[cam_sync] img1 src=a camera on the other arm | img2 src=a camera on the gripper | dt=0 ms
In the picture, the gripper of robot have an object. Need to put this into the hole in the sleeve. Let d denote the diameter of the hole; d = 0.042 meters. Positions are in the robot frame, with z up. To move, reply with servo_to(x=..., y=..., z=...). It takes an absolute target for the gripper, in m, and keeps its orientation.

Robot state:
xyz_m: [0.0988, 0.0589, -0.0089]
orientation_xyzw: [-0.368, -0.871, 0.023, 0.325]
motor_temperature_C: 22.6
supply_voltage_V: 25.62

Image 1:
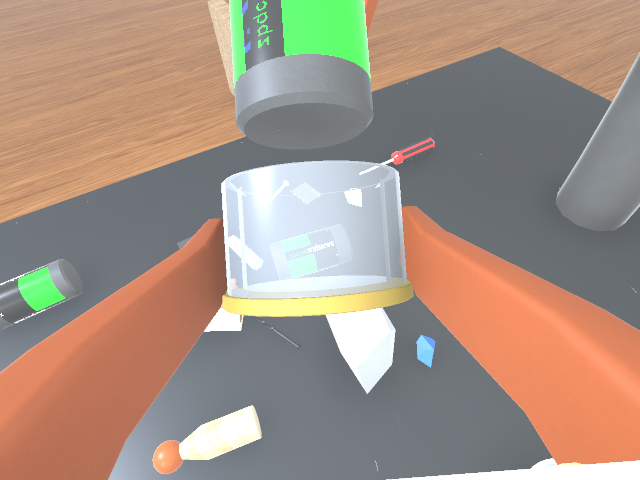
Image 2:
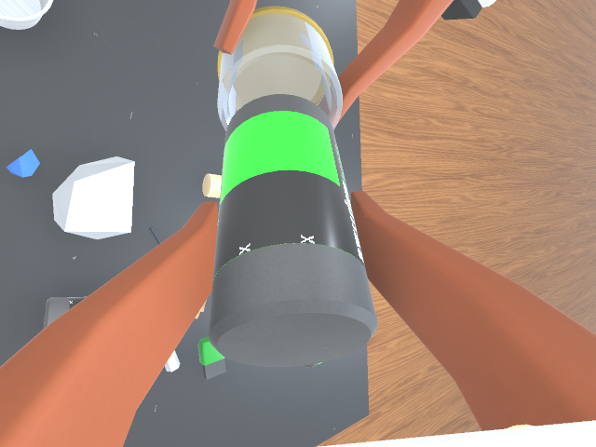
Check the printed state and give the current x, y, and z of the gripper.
[0.0988, 0.0589, -0.0089]

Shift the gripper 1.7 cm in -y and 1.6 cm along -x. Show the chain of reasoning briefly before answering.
Now at [0.0988, 0.0589, -0.0089]
Move by [-0.0160, -0.0170, 0.0000]
x: 0.0988 - 0.0160 = 0.0828
y: 0.0589 - 0.0170 = 0.0419
z: -0.0089 + 0.0000 = -0.0089
So: servo_to(x=0.0828, y=0.0419, z=-0.0089)
